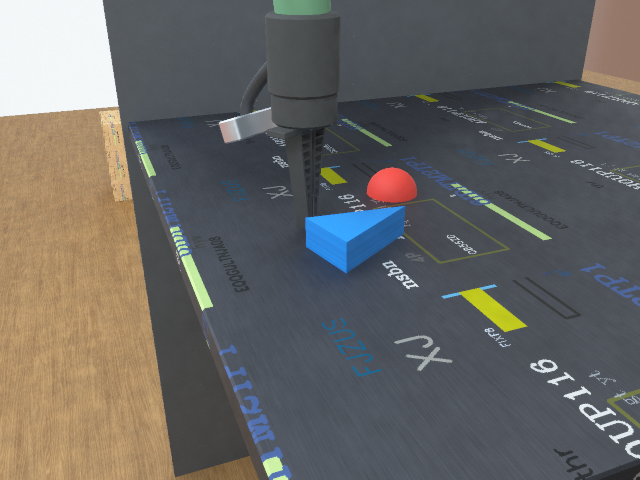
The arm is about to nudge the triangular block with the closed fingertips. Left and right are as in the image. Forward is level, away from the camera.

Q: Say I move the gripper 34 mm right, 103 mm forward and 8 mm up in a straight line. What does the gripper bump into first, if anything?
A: Nothing
